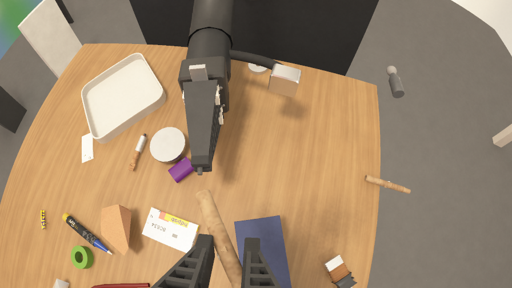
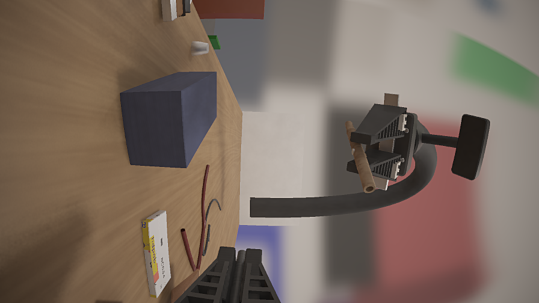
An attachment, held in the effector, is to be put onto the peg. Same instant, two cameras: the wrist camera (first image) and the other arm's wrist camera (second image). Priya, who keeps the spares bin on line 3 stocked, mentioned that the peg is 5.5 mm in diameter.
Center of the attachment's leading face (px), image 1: [202, 192]
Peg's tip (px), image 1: [199, 174]
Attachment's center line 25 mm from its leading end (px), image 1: [217, 230]
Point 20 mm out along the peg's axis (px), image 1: [199, 193]
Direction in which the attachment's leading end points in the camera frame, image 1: [-0.41, -0.79, 0.46]
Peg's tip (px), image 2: [242, 253]
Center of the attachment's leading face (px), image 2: [369, 189]
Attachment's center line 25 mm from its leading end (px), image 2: [362, 165]
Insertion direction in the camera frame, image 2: [-0.02, 0.34, -0.94]
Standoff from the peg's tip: 45.3 mm
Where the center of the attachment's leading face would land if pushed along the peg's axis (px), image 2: [395, 225]
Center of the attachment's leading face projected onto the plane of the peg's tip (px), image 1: [204, 129]

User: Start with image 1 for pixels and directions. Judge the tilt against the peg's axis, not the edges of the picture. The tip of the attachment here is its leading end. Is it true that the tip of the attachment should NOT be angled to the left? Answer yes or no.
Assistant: yes

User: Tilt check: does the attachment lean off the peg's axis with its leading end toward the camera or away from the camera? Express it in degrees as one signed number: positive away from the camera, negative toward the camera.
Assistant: 6

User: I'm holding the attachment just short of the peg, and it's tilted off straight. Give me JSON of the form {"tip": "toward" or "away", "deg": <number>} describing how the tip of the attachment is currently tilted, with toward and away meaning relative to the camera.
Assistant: {"tip": "away", "deg": 6}

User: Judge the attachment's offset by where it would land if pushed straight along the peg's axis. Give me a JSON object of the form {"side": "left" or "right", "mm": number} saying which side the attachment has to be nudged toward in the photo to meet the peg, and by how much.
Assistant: {"side": "left", "mm": 2.4}

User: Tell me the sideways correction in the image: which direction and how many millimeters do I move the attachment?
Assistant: Left, 2.4 mm

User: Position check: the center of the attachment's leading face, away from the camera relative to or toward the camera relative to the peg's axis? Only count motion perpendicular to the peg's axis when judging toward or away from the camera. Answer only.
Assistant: Toward

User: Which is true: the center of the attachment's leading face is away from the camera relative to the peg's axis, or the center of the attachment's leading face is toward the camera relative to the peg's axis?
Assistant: Toward

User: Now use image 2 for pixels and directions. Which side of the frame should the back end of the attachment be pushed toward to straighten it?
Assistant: Left
